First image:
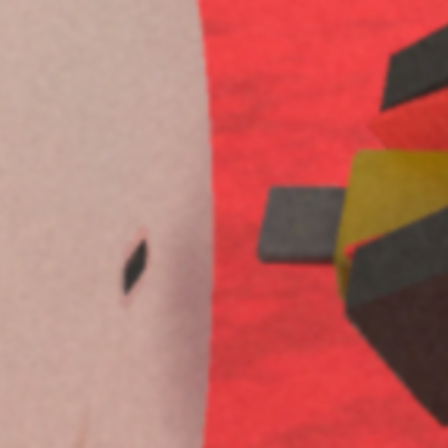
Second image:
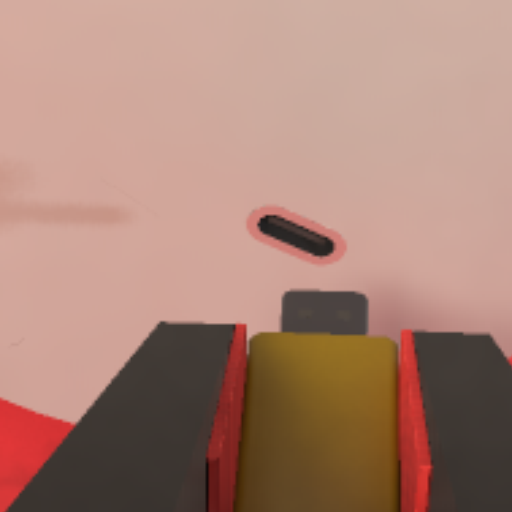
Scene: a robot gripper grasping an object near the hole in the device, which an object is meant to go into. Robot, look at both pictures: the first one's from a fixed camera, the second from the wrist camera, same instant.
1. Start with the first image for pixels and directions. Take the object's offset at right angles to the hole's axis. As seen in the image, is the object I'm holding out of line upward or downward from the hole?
upward
